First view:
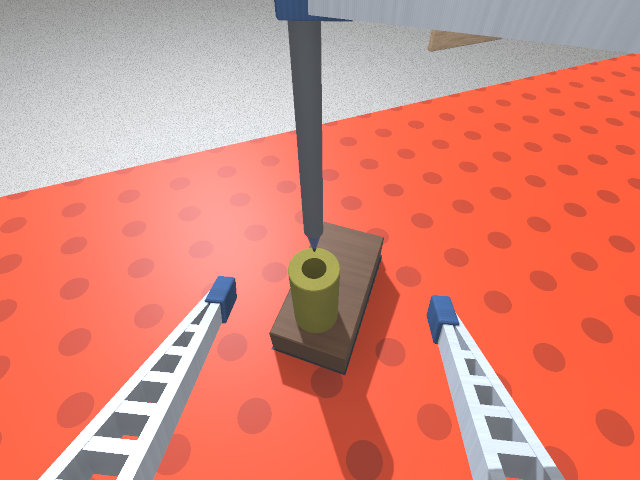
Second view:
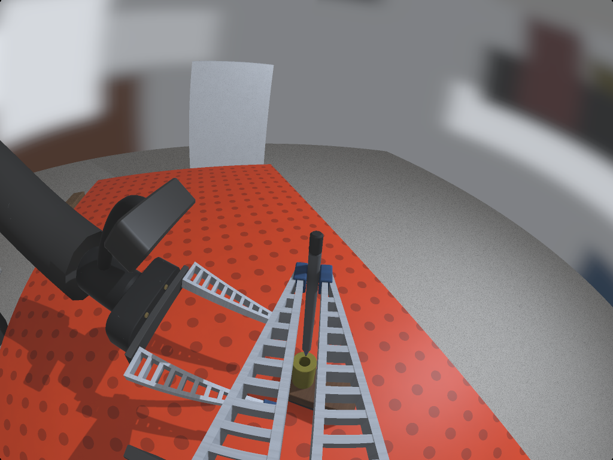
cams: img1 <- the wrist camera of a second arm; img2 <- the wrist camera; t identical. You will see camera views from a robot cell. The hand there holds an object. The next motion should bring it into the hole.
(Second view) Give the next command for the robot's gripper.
It's lined up and straight, so push it straight in.
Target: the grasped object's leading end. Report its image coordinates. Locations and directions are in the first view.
(314, 251)
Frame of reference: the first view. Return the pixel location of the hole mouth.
(314, 268)
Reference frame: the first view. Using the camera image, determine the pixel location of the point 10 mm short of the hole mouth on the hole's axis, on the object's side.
(313, 255)
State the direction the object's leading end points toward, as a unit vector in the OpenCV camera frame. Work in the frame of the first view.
[0.01, 0.62, 0.78]
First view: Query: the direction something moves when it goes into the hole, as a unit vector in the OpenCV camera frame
[0.01, 0.62, 0.78]
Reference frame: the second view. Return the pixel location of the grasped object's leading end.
(305, 356)
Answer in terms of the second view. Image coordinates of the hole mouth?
(304, 361)
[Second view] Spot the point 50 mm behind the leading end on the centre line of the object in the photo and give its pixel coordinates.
(308, 323)
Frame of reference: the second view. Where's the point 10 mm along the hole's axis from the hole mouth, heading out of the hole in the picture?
(305, 356)
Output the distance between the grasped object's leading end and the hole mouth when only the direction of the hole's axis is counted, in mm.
11.9 mm
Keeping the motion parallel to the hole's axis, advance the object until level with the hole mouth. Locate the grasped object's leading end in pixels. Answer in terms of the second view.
(305, 362)
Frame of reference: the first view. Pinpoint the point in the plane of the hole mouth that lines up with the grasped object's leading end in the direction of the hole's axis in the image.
(315, 267)
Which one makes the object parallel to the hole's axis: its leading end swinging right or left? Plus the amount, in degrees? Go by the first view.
0°
